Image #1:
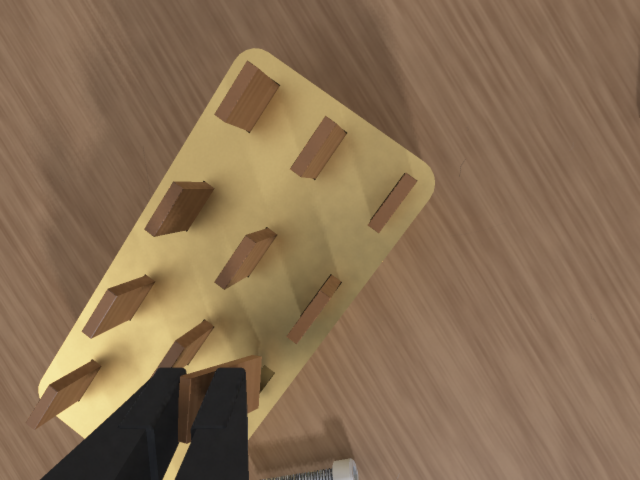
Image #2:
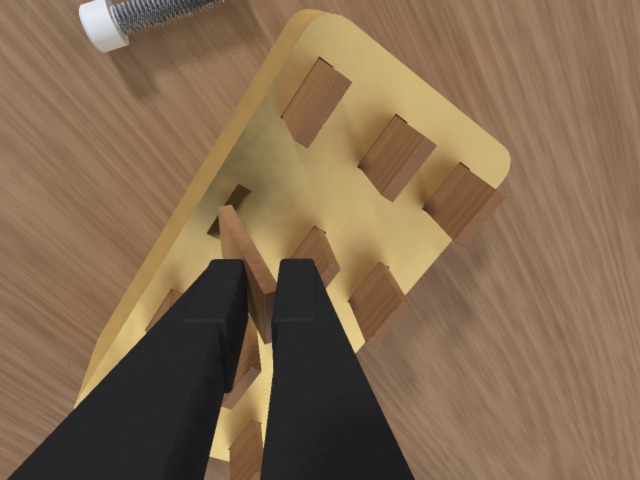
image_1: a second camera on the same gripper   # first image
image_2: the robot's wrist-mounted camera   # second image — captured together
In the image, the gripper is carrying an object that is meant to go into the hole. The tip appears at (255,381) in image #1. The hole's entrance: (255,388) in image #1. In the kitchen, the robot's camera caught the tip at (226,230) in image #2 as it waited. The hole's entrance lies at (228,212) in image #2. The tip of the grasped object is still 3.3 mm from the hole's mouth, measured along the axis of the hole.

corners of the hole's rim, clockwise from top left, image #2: (238,183), (252,191), (220,240), (206,233)
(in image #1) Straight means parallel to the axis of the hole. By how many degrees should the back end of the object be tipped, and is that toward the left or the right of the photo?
15°, toward the right.
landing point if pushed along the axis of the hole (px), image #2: (226,225)
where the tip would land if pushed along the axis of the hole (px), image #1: (258,377)
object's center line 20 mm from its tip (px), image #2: (249,275)
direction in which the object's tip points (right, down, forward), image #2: [-0.43, -0.58, 0.69]
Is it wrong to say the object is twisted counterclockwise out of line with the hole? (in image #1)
No
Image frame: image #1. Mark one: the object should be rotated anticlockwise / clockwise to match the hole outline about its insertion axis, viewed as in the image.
clockwise
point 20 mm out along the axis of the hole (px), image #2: (230,246)
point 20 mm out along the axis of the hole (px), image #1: (235,416)
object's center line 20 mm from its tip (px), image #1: (219,395)
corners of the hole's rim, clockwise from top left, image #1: (264,364), (275,372), (246,411), (236,403)
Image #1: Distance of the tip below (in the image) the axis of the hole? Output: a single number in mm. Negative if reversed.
-4.0
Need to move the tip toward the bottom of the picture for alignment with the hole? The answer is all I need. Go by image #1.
yes
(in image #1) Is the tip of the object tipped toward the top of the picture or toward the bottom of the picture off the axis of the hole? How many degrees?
10 degrees down
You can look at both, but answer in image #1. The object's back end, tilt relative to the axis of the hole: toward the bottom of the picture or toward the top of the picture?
up
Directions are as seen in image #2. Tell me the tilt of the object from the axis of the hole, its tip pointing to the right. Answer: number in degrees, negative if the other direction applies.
-16
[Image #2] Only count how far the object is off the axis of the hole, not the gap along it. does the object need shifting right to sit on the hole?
yes
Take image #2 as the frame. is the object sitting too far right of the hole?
no
